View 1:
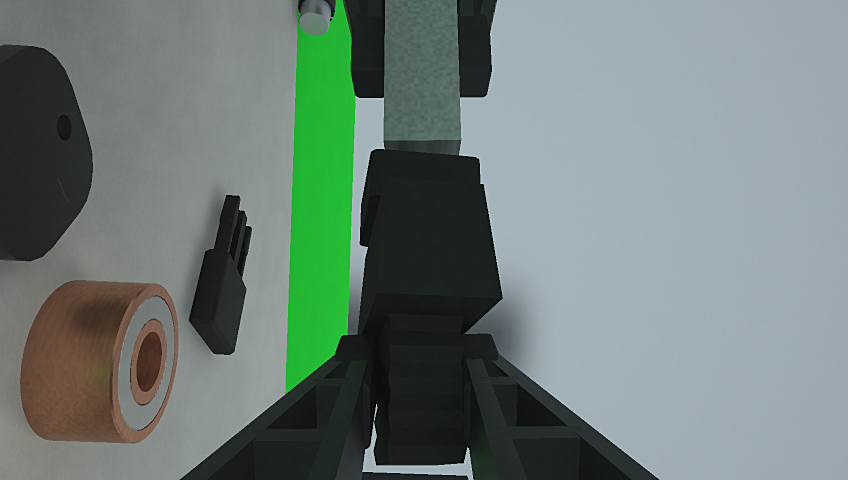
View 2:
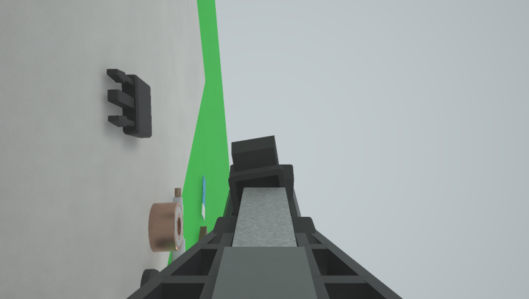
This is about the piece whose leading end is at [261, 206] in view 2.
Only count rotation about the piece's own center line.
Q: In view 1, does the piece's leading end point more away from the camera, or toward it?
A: Away

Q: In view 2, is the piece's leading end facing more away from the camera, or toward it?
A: Toward

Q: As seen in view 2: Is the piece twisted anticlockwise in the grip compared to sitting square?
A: Yes

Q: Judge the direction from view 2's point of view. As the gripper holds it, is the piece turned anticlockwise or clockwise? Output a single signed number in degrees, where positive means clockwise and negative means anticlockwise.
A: -9
